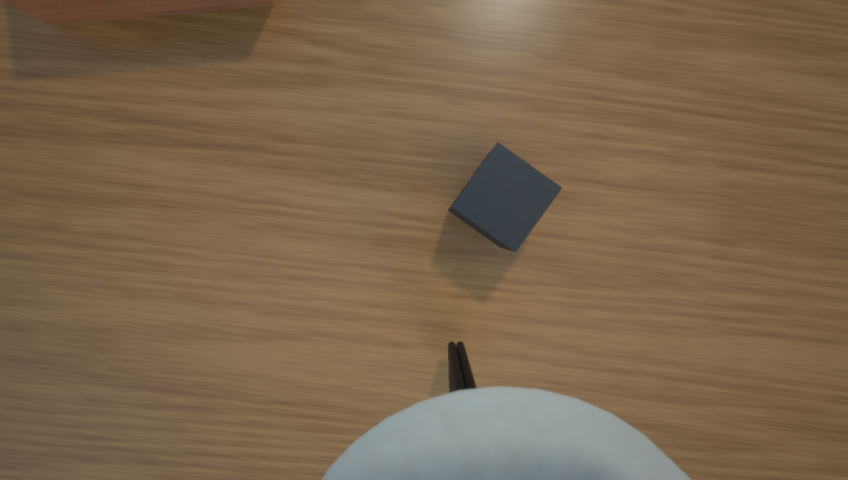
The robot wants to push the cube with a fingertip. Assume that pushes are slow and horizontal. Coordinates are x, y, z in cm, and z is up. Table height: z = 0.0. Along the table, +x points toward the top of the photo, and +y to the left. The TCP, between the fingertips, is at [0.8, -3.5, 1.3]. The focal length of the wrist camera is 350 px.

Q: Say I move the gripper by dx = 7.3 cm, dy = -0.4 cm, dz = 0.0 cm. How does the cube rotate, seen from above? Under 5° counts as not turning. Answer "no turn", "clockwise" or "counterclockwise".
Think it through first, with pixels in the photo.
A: The push goes from [456, 364] to [465, 194].
In the photo, it goes mostly up.
The center of mass is at [499, 200].
The push's line passes left of the center of mass.
Pushing up, left of the center of mass, turns it clockwise.
Answer: clockwise

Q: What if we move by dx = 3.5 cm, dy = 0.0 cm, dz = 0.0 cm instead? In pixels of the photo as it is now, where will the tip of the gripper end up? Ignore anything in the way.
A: [456, 284]
